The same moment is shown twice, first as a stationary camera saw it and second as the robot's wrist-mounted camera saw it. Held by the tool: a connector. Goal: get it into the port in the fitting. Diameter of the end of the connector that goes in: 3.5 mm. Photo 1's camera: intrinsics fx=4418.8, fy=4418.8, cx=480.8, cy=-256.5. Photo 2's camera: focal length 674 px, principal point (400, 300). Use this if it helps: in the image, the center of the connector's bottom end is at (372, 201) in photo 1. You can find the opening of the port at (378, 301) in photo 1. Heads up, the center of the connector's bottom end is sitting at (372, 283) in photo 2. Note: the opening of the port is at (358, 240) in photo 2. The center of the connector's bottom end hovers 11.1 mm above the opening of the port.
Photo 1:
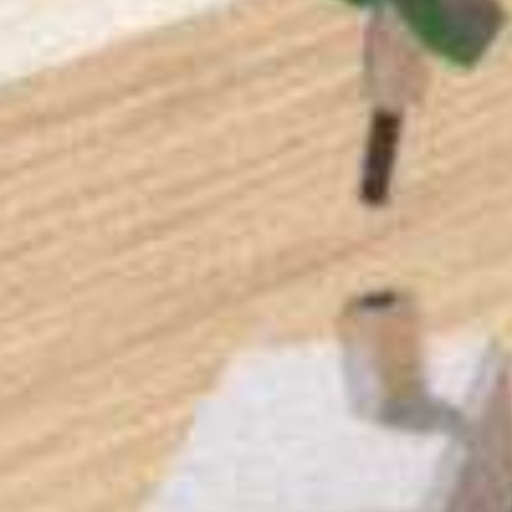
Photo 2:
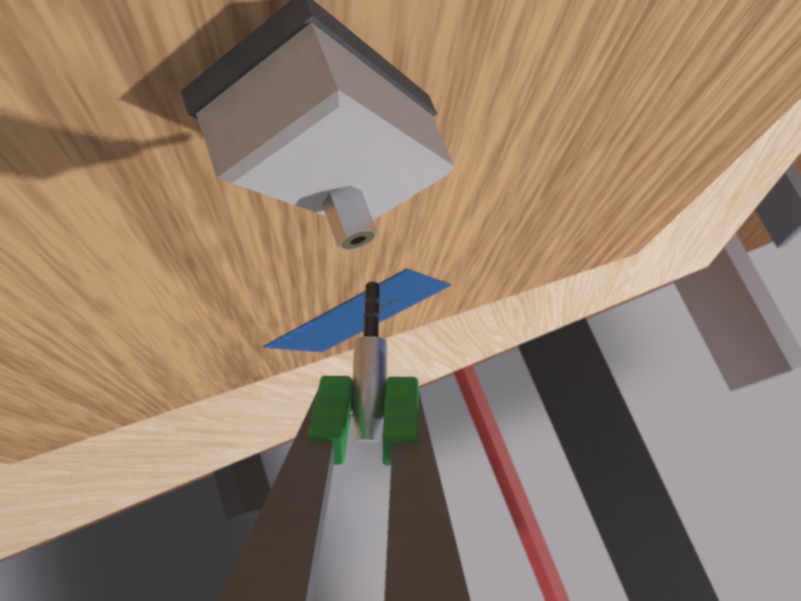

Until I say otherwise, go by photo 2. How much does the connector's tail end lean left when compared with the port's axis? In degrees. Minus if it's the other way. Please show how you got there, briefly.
Tip at (372, 283)
30 mm back along its center line: (368, 411)
If it were straight, that would be at (418, 403)
The difference has a component of 49.6 px left
At about 4.56 px/mm, that's 49.6 / 4.56 = 10.9 mm
Its tail end leans asin(10.9 / 30) = 21° that way, so its tip points right
So: 21

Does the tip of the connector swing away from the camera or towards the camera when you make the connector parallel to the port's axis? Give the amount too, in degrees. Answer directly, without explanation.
4 degrees towards

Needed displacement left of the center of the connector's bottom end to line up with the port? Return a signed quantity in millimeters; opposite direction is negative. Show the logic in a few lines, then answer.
Tip at (372, 283), port at (358, 240)
Gap along the axis ≈ 11.1 mm
Pushed straight in, it lands at (357, 241)
Its miss has a component of 1.3 px left
Scale that way ≈ 4.21 px/mm
Offset = 1.3 / 4.21 = 0.3 mm
So: -0.3

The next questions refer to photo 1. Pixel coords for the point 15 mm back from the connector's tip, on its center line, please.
(393, 84)

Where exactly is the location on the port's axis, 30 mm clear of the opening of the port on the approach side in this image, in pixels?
(345, 35)

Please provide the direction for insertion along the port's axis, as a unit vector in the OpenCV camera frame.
[0.11, 0.97, 0.21]

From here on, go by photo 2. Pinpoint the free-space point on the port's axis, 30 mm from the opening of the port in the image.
(402, 356)

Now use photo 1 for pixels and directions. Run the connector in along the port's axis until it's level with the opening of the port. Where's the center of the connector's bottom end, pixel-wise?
(384, 299)

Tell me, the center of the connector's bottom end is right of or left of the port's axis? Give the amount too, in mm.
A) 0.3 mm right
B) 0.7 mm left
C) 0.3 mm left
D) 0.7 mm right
D

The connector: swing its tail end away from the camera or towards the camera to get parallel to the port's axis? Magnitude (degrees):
16 degrees away

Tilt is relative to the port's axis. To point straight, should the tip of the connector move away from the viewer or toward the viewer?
toward

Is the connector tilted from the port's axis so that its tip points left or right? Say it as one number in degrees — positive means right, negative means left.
-14

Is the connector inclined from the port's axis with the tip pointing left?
Yes
